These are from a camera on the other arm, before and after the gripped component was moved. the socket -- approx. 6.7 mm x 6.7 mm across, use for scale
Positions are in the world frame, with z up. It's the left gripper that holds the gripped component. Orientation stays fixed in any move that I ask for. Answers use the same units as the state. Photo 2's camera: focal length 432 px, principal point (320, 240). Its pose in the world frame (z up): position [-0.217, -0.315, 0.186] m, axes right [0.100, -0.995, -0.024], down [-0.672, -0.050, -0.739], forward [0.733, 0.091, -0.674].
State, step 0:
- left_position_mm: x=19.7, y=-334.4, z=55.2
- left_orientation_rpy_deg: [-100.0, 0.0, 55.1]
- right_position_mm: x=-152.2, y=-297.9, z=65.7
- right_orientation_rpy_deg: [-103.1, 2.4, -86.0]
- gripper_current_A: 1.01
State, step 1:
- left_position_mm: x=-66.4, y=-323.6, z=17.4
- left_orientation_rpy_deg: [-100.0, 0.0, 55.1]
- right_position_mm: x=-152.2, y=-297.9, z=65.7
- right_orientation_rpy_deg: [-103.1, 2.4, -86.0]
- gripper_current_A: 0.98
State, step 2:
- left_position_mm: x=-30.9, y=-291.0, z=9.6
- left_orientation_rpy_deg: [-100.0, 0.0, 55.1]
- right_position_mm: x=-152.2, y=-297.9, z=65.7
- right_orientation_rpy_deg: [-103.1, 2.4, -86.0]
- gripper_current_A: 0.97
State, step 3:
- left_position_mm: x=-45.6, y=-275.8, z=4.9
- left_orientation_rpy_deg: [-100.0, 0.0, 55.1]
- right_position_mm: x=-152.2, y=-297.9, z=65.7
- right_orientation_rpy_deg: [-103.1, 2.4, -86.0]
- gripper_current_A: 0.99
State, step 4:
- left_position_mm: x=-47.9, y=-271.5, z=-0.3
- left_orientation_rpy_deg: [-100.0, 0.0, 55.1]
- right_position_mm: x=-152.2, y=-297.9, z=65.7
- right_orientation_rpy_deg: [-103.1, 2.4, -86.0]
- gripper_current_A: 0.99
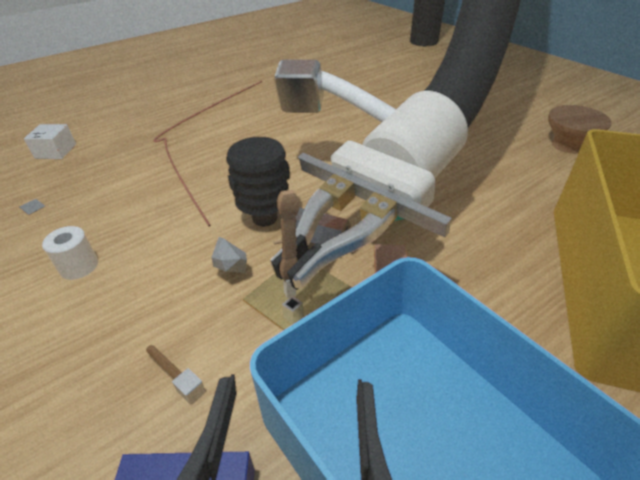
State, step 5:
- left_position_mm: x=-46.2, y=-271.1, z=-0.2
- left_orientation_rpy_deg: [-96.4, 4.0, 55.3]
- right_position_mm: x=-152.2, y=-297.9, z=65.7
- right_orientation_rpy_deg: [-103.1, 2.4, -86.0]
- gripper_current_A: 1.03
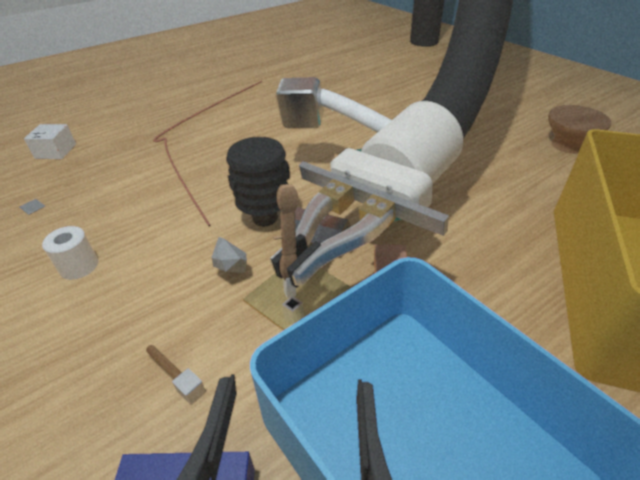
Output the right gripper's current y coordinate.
-297.9 mm
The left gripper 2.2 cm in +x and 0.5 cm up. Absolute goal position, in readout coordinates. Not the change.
x=-24.2, y=-271.1, z=4.8
